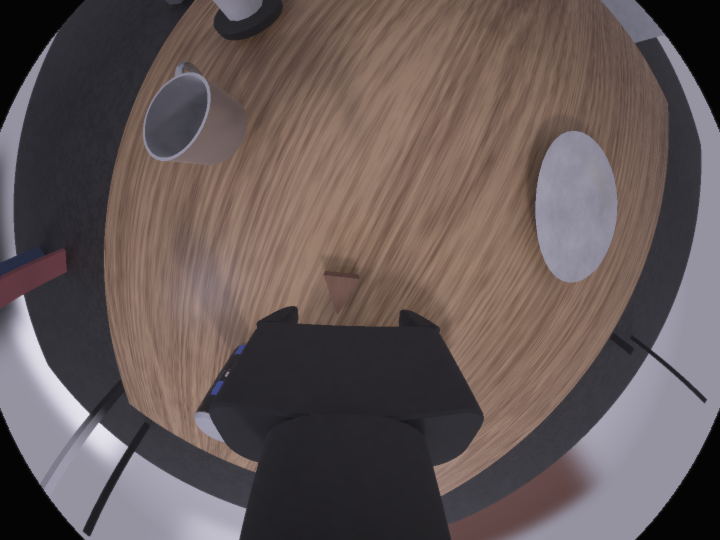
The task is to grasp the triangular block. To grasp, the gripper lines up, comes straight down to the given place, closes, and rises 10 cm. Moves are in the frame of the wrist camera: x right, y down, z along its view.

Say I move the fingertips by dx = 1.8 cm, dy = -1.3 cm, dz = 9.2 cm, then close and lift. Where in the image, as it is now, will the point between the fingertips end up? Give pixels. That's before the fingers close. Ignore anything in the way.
(368, 288)

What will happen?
A finger hits the triangular block on the way in.
